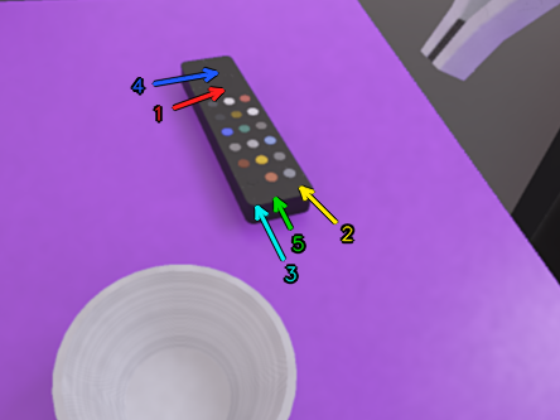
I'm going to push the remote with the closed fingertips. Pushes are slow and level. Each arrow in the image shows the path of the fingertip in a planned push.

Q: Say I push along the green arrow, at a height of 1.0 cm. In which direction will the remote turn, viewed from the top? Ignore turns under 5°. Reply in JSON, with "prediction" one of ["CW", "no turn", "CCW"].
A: {"prediction": "no turn"}
